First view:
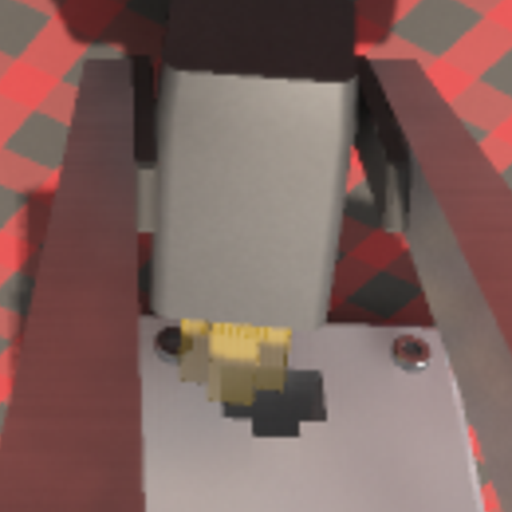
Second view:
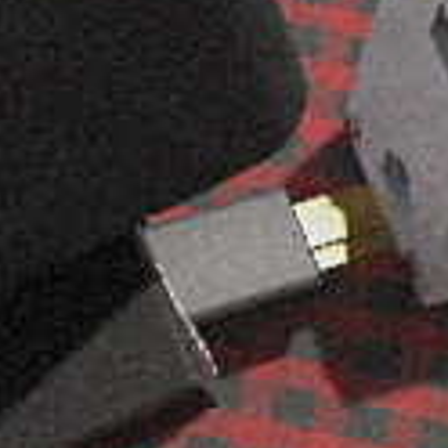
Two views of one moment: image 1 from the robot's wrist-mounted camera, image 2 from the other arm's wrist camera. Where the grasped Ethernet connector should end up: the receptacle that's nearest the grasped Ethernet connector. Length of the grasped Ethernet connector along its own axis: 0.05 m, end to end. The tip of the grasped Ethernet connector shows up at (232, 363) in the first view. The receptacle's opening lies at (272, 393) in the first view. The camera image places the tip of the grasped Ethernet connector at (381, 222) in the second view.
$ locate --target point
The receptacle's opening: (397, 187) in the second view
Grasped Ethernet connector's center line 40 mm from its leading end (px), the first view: (254, 108)
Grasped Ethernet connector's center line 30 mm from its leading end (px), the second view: (210, 274)
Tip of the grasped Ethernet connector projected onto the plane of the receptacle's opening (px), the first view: (227, 387)

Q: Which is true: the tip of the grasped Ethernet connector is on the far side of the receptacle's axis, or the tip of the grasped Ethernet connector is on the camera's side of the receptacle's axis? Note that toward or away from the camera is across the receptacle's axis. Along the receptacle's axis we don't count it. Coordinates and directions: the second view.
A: Camera's side

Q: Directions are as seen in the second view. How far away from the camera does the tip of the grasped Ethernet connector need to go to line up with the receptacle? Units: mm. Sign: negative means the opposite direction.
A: 1.9

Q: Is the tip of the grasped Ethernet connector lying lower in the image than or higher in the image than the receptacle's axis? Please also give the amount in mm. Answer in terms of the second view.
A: Lower, 4.8 mm

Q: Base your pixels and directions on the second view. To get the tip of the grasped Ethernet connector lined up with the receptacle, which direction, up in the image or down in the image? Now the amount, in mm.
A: Up, 4.8 mm
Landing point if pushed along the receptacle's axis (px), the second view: (408, 215)
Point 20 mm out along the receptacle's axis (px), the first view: (297, 283)
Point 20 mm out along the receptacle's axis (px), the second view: (283, 215)

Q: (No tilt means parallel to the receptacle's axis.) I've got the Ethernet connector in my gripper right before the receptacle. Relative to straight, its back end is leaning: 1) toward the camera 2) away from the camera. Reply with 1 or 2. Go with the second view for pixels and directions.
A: 1

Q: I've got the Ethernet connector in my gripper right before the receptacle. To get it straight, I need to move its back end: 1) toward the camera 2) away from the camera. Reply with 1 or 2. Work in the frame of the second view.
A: 2

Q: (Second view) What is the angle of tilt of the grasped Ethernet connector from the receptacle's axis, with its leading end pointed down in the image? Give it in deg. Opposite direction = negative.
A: -3
